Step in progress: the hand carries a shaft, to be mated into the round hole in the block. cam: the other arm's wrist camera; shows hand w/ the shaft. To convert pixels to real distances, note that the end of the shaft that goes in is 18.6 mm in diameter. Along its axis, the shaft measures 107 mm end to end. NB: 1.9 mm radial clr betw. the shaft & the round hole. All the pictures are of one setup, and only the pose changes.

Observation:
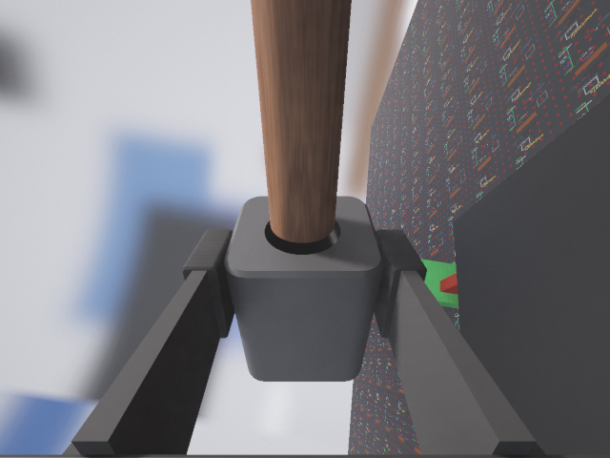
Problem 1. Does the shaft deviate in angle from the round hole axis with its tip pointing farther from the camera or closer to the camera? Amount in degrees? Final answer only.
0.0°
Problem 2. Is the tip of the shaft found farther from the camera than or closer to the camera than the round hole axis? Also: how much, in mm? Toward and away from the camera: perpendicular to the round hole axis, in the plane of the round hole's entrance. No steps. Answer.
0.0 mm
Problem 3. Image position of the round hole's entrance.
[302, 229]
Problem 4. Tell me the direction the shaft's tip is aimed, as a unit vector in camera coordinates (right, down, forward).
[0.00, 0.80, 0.60]

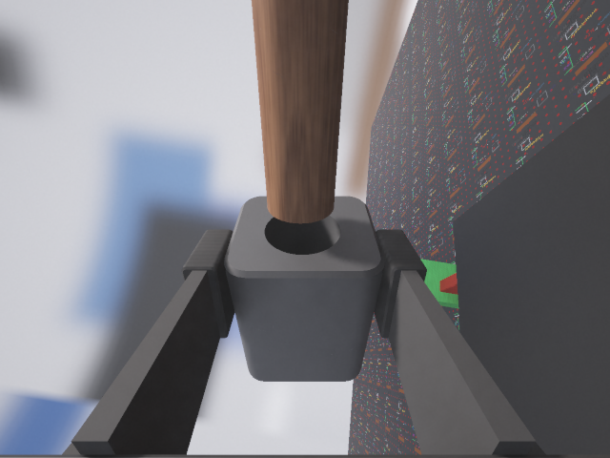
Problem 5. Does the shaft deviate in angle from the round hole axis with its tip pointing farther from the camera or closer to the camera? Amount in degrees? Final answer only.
2.4° closer
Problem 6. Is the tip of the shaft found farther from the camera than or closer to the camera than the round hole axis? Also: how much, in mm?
0.6 mm farther
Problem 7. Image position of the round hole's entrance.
[302, 229]
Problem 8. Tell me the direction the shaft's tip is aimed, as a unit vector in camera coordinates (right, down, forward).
[-0.01, 0.82, 0.57]

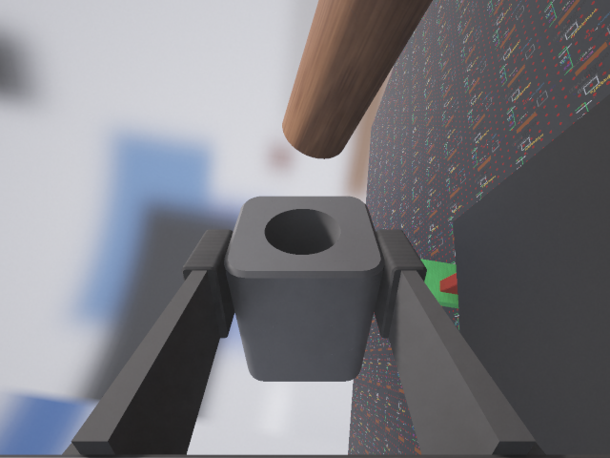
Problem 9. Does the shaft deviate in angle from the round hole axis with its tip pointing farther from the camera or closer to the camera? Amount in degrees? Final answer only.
25.6° farther
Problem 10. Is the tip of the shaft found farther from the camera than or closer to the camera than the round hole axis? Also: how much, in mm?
12.2 mm farther
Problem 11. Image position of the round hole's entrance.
[302, 229]
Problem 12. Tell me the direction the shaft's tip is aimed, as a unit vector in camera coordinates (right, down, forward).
[-0.29, 0.44, 0.85]

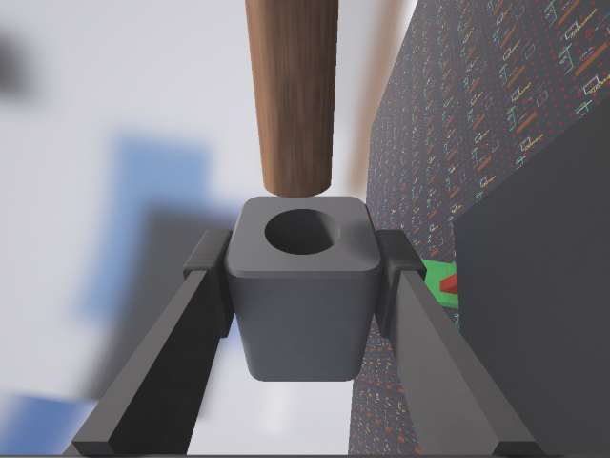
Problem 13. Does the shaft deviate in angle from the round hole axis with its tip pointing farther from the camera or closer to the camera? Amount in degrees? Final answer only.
2.6° closer
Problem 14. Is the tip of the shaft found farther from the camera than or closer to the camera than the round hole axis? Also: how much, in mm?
3.2 mm farther
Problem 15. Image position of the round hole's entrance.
[302, 229]
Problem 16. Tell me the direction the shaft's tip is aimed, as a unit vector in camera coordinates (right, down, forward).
[0.01, 0.83, 0.56]

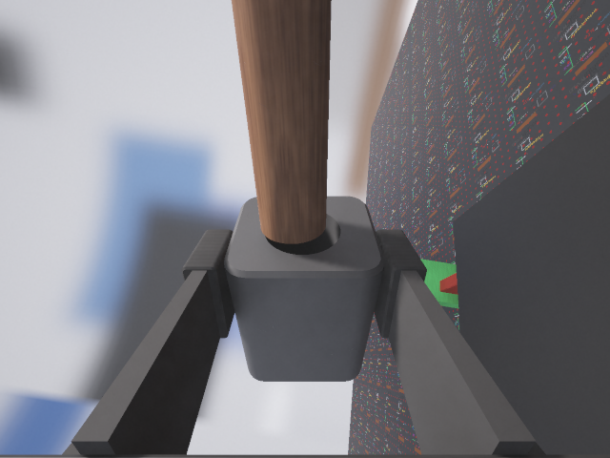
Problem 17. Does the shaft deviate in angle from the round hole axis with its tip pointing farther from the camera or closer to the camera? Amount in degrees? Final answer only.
2.5° closer
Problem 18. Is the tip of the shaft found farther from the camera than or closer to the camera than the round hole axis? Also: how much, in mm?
1.3 mm closer
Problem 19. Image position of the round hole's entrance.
[302, 229]
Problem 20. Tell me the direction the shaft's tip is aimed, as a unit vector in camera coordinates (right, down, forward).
[0.02, 0.83, 0.56]

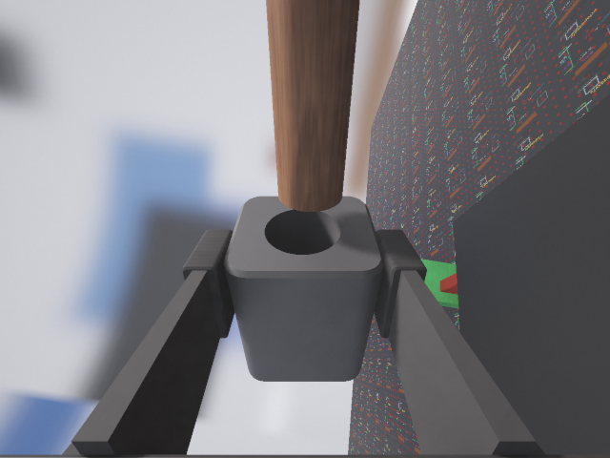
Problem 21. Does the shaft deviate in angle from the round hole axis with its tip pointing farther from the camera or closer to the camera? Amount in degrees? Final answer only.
0.0°
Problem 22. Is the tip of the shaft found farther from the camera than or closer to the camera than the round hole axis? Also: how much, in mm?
4.9 mm farther
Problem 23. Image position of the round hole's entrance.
[302, 229]
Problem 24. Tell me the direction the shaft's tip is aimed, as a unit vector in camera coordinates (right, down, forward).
[0.00, 0.80, 0.60]

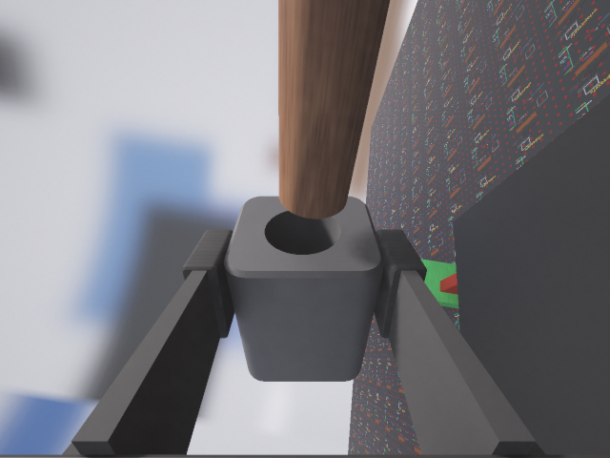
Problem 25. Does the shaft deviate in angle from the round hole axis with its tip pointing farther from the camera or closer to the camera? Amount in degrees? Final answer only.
8.5° farther
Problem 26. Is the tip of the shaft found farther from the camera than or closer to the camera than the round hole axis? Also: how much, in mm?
0.0 mm
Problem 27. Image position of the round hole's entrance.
[302, 229]
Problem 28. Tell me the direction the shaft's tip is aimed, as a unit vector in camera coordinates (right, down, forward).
[-0.06, 0.70, 0.71]

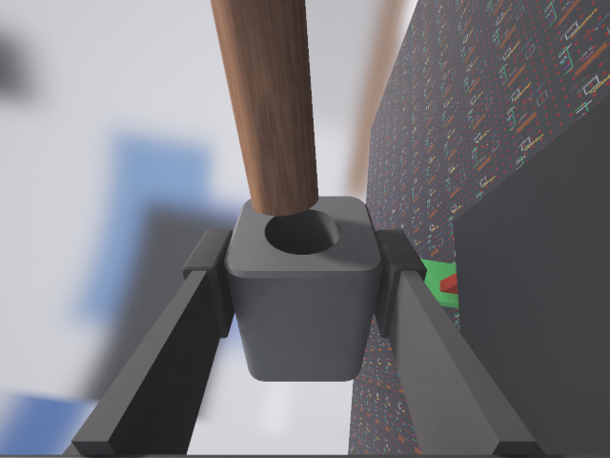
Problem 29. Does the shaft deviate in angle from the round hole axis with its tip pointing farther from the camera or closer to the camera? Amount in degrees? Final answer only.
5.2° closer
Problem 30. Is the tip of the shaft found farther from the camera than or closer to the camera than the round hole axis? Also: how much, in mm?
1.4 mm farther
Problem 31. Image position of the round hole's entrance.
[302, 229]
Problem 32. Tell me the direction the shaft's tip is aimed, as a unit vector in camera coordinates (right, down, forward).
[0.09, 0.85, 0.53]
